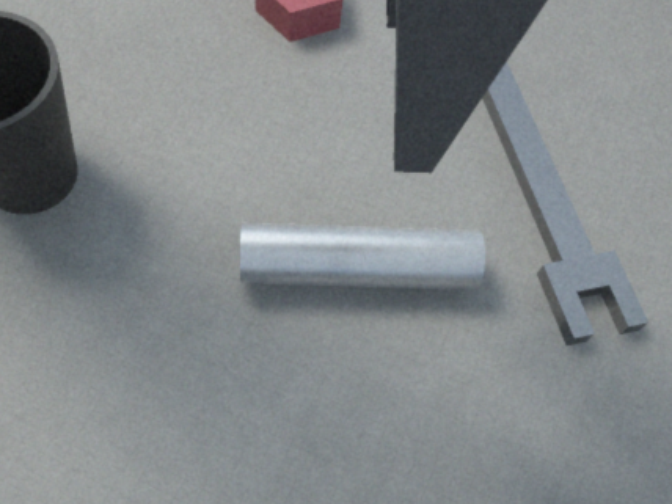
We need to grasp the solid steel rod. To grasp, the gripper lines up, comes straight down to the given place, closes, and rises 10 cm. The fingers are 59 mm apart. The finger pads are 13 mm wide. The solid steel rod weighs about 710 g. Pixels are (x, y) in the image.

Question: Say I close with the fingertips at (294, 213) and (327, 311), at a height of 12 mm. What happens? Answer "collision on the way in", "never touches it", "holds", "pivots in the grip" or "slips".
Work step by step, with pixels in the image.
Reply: Way in: clear.
The fingers overlap it by 19 mm from their tips.
Width at the pads: 35 mm
Once gripped, the pads press on it about 15° from head-on.
Weight: about 710 g
Center of mass: (359, 256), 25 mm horizontally from the middle of where it's gripped
That's more twist than the pads can resist.
Answer: pivots in the grip
